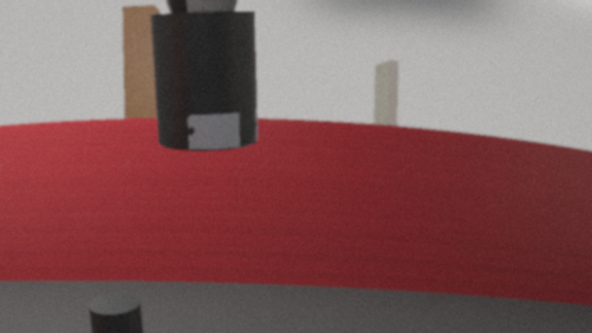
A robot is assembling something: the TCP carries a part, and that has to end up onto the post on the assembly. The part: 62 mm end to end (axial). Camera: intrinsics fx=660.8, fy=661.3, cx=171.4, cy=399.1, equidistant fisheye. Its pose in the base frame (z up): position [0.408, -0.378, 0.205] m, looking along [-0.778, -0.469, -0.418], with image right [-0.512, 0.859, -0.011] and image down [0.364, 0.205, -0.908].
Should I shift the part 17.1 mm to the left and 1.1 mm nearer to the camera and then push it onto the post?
Yes. It's already straight, so go ahead.
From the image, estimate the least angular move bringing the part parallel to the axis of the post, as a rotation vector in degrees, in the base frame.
[0, 0, 0]
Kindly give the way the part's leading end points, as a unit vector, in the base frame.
[-0.15, -0.04, -0.99]
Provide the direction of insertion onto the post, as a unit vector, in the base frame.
[-0.15, -0.04, -0.99]
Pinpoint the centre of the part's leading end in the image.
(208, 141)
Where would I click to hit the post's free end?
(114, 303)
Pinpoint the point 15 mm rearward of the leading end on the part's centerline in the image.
(204, 48)
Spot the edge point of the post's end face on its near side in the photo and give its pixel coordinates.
(113, 314)
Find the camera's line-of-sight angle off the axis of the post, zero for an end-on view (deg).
66
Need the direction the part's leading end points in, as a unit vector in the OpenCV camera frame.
[0.05, 0.84, 0.55]
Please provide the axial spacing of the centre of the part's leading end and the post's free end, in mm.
26.8
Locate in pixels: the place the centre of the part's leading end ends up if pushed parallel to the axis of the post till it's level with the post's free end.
(213, 293)
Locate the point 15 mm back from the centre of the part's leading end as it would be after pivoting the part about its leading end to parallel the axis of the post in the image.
(204, 48)
